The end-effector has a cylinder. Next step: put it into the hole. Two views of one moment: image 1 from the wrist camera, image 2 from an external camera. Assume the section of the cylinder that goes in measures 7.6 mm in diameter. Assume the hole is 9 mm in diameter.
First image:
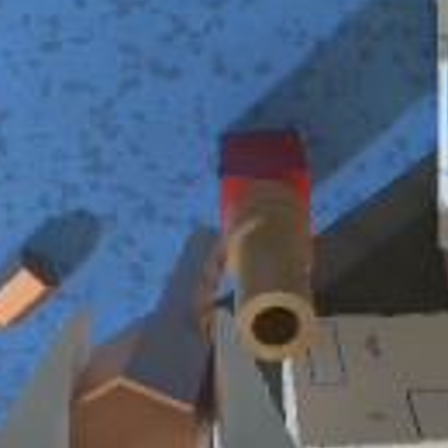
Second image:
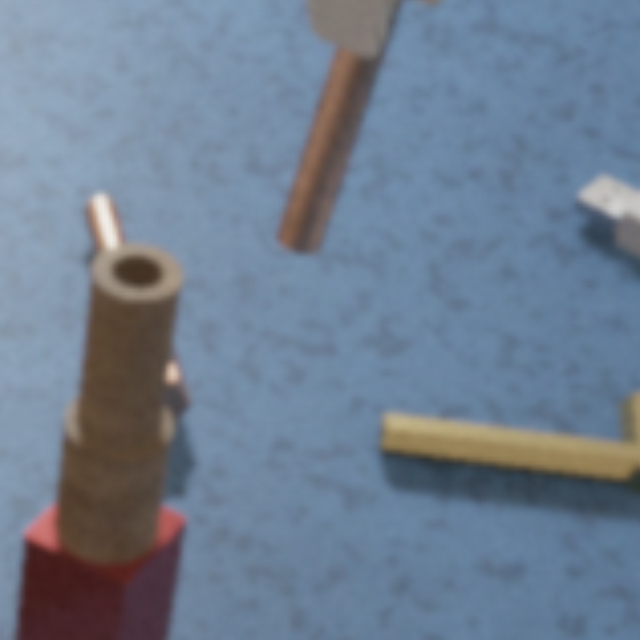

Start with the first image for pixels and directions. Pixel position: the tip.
(207, 245)
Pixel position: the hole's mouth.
(275, 326)
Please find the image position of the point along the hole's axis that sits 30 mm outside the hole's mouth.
(283, 411)
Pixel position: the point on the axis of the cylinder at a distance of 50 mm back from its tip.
(158, 372)
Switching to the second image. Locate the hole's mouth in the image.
(137, 271)
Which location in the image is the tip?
(299, 241)
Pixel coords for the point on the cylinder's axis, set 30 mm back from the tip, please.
(350, 83)
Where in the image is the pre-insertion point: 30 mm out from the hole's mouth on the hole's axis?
(156, 120)
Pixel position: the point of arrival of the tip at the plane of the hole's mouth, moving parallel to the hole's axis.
(289, 292)
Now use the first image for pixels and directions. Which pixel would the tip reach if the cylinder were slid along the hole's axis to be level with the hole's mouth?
(208, 222)
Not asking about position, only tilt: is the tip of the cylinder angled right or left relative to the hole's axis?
right
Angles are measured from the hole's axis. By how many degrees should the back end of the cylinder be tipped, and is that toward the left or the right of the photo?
5°, toward the right.
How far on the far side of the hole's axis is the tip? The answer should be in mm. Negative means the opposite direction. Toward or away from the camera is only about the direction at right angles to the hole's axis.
-22.2
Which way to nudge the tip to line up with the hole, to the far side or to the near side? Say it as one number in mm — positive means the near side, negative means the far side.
-22.2
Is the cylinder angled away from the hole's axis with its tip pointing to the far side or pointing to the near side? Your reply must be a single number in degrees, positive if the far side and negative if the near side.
5
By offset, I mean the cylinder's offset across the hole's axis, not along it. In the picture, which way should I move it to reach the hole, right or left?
right
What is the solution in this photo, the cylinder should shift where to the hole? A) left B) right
B
